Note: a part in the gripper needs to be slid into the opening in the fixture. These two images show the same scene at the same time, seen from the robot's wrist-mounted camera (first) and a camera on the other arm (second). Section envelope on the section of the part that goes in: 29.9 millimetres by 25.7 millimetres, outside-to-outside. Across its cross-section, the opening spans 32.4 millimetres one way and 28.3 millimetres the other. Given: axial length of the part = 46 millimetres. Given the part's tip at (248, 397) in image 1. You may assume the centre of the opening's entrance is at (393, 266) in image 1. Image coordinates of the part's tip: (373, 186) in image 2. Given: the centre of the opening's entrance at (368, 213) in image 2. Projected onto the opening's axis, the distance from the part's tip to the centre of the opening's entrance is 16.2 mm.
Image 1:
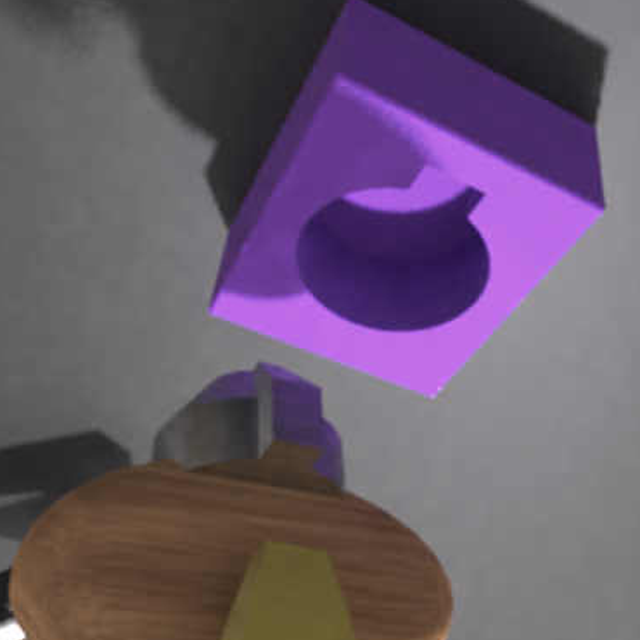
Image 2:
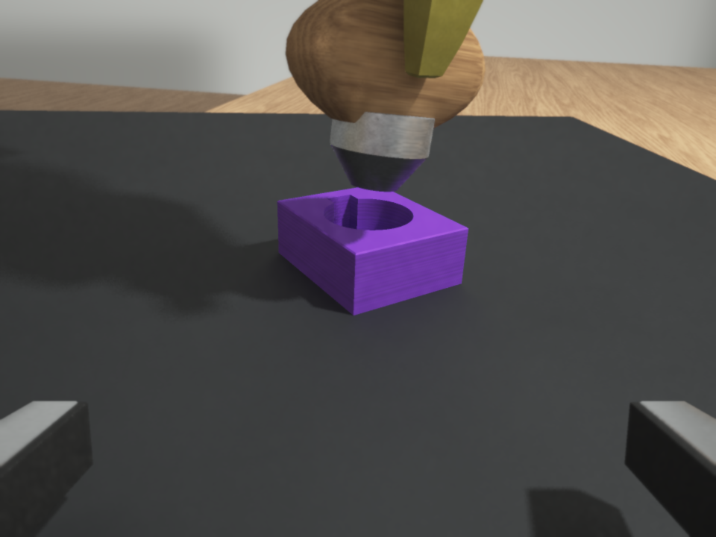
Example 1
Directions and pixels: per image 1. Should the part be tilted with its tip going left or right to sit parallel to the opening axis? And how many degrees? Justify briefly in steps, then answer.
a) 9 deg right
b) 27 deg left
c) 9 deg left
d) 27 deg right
Tip at (248, 397)
20 mm back along its center line: (249, 517)
If it were straight, that would be at (224, 516)
The difference has a component of 24.5 px right
At about 7.77 px/mm, that's 24.5 / 7.77 = 3.2 mm
Its back end leans asin(3.2 / 20) = 9° that way, so its tip points left
=> a
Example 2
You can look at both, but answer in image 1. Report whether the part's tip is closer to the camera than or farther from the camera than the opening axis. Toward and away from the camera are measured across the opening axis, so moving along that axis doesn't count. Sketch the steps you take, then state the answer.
Image 1: tip at (248, 397), opening at (393, 266)
Image 2: tip at (373, 186), opening at (368, 213)
Let g be the gap along the axis, d the offset away from image 1's camera, and s the offset to the right in image 1
s ≈ -17.7 mm
In image 1 it looks 20.8 mm out along the axis: 0.69 g + 0.72 d + 0.07 s = 20.8
In image 2 it looks 7.1 mm out along the axis: 0.94 g - 0.21 d + 0.27 s = 7.1
Solving: g = 16.0 mm, d = 15.2 mm
=> farther
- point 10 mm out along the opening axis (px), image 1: (388, 316)
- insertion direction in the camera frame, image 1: [0.02, -0.79, 0.61]
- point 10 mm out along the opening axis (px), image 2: (369, 182)
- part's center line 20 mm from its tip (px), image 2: (384, 108)
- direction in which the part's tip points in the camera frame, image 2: [-0.13, 0.94, 0.32]
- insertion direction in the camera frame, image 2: [-0.03, 0.90, 0.44]
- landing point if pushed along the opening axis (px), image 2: (371, 242)
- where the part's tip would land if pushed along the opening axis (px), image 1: (265, 316)
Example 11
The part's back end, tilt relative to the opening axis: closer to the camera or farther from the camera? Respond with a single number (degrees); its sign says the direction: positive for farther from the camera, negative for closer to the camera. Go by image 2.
+7
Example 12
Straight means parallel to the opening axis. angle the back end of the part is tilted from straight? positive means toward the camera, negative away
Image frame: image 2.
-7°
